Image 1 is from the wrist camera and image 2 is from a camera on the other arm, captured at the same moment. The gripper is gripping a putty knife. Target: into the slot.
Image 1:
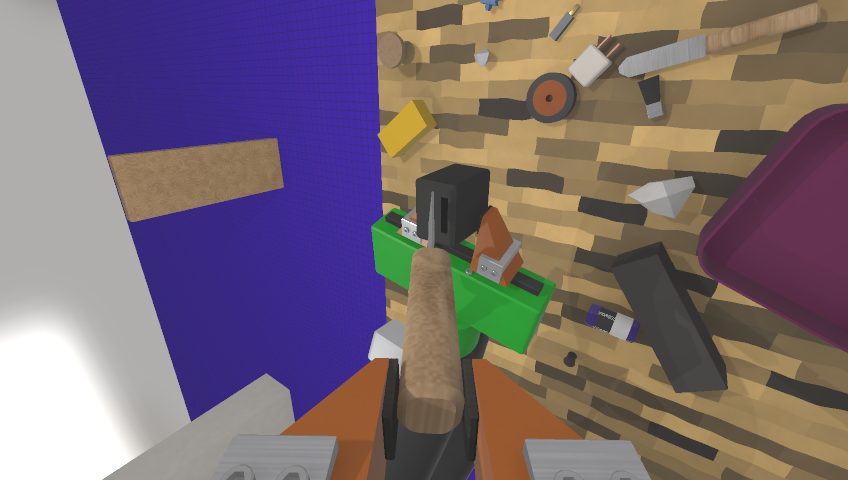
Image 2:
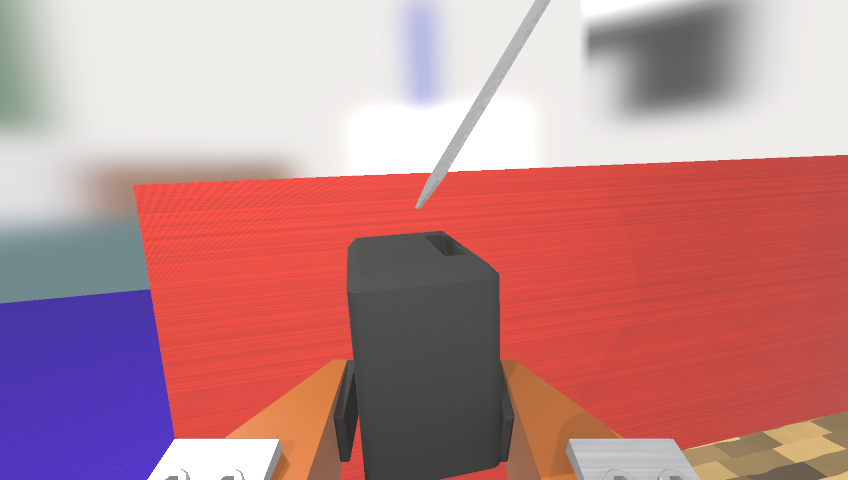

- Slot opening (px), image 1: (444, 215)
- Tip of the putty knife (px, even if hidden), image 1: (431, 203)
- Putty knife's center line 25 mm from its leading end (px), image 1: (431, 220)
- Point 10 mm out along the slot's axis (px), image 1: (434, 221)
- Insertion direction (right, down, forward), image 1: [0.59, -0.36, 0.72]
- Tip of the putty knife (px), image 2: (417, 208)
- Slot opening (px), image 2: (442, 244)
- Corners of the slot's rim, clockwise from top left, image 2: (423, 236), (440, 234), (466, 254), (445, 256)
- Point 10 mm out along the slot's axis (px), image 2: (441, 201)
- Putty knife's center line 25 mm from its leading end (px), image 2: (468, 122)
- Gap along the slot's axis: 8 mm
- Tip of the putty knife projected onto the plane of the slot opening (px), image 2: (418, 237)
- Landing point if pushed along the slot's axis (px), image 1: (438, 199)
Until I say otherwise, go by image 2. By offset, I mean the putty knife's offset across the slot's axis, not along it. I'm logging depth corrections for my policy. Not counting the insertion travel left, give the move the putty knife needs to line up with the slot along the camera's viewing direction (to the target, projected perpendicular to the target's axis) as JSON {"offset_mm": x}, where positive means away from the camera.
{"offset_mm": -8}
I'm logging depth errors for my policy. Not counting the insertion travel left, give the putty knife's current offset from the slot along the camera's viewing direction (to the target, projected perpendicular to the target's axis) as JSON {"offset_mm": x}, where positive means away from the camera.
{"offset_mm": 8}
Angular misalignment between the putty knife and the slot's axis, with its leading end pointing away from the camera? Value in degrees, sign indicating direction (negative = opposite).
-9
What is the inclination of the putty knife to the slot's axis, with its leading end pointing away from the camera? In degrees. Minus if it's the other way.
-9
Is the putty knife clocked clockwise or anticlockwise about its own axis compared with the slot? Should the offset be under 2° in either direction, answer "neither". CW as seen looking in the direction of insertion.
Clockwise
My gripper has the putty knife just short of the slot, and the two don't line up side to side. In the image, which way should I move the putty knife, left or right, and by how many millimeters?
Right, 6 mm
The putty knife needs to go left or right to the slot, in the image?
Right
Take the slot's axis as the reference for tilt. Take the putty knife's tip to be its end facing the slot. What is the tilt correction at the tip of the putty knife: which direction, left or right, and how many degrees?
Right, 34°
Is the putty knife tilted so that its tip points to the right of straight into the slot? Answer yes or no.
no
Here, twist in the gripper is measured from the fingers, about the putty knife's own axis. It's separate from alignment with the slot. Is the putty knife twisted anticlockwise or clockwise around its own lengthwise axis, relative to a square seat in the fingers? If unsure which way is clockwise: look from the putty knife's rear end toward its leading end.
Clockwise
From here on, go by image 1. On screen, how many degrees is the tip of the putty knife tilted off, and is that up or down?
19°, up
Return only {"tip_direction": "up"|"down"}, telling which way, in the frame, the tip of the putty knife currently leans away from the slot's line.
{"tip_direction": "up"}
